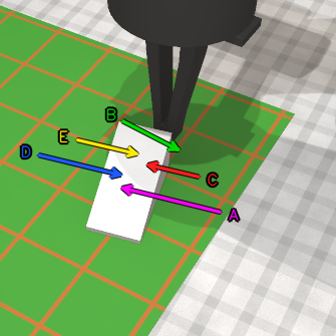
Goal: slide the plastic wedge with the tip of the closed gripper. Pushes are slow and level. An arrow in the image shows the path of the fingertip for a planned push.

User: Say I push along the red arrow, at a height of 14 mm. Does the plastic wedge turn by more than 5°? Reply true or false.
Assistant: true
